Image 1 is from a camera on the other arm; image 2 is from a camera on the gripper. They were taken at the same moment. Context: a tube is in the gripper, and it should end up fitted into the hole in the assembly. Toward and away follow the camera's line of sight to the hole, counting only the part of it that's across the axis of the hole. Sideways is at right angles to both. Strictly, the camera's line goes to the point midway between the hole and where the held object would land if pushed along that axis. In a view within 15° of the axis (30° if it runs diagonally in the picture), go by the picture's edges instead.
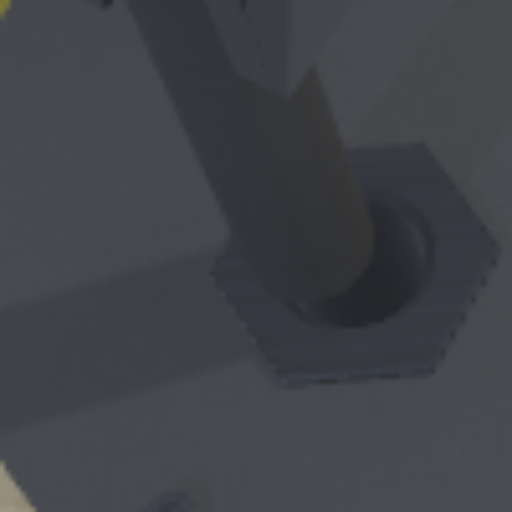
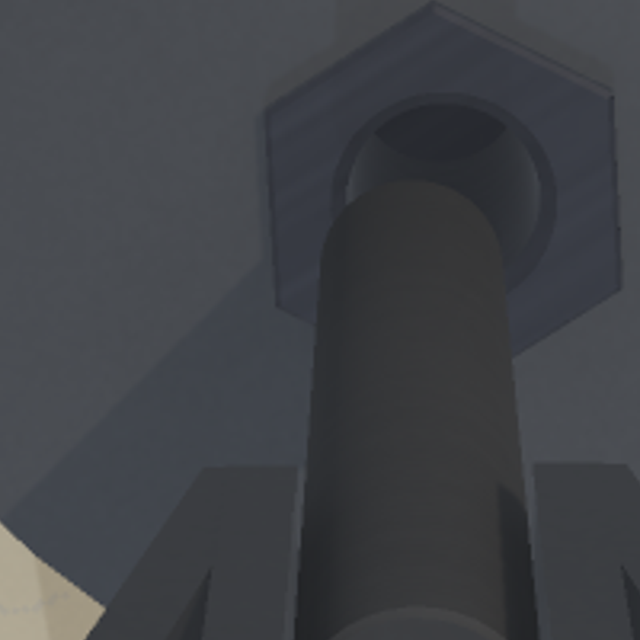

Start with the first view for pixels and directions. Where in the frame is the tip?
(308, 242)
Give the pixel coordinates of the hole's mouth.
(353, 258)
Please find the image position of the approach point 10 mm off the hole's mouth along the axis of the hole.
(334, 207)
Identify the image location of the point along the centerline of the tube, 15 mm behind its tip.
(275, 161)
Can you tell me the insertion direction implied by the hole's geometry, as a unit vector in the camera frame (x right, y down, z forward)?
[0.05, 0.37, 0.93]
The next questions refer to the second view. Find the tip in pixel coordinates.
(411, 268)
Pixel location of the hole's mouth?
(443, 202)
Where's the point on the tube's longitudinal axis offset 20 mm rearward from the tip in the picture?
(413, 397)
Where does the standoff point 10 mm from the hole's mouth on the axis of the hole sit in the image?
(446, 258)
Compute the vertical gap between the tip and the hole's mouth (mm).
5
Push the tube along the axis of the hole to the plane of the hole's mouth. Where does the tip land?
(411, 238)
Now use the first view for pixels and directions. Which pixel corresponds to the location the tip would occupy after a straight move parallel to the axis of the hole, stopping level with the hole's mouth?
(319, 269)
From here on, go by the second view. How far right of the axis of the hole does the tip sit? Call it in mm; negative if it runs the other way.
-2
